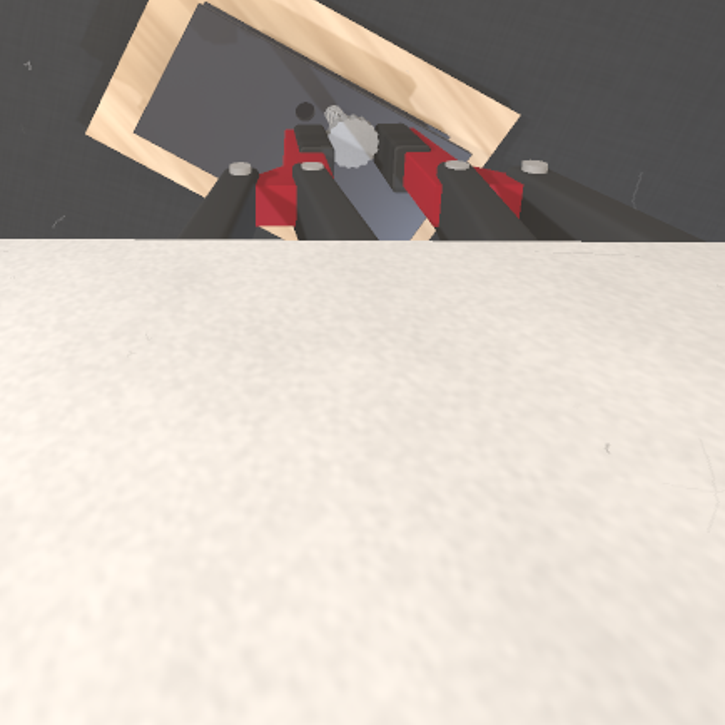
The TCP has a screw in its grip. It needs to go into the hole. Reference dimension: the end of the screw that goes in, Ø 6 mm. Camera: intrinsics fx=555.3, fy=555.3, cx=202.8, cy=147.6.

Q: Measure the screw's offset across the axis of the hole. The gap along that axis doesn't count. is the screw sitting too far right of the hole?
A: yes
